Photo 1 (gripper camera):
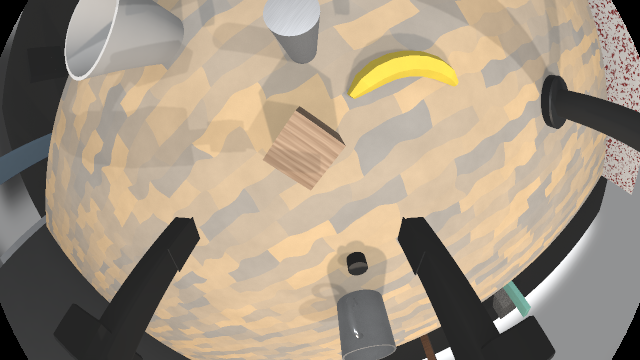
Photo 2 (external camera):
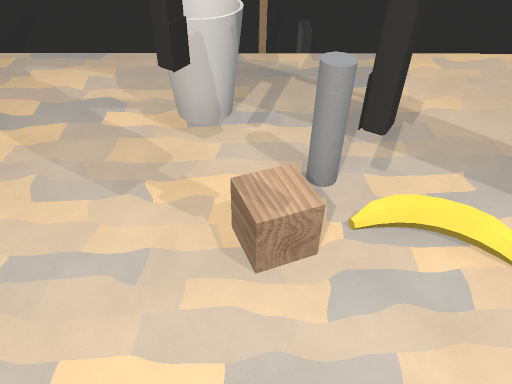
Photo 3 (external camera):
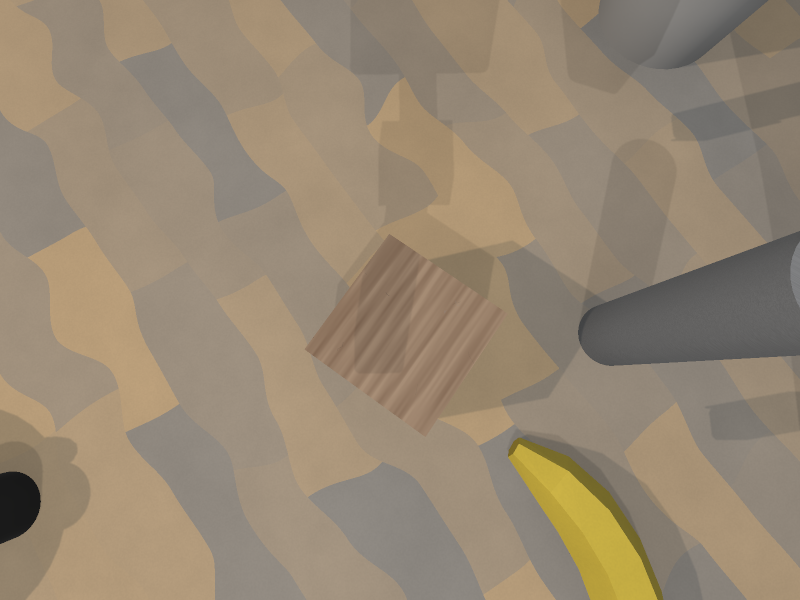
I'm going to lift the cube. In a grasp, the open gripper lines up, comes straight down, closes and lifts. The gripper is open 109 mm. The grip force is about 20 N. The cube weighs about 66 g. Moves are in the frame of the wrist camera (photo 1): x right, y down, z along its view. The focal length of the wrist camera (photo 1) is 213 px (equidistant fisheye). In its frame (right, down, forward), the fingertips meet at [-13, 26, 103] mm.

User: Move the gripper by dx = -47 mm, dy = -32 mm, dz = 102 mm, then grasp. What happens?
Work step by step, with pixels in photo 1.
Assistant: Open fingertips: [210, 174] and [314, 173]
Their height above the table: 19 mm
Way in: a finger hits the cube at [314, 178].
Answer: A finger hits the cube on the way in.
